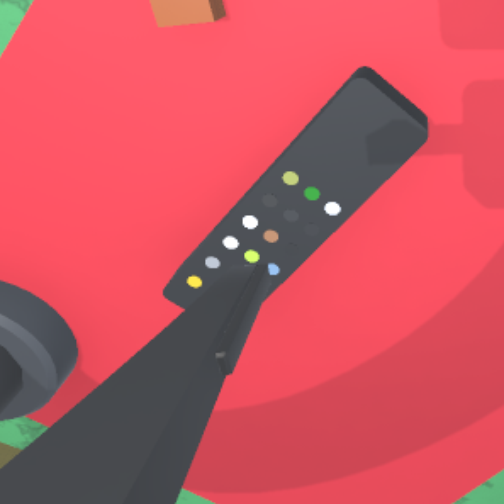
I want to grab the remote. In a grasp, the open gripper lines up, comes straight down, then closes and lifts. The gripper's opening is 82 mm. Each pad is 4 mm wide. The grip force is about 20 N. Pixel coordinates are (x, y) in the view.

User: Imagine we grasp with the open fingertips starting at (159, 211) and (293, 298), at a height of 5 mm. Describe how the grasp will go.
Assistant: It's held firmly, and lifts cleanly.
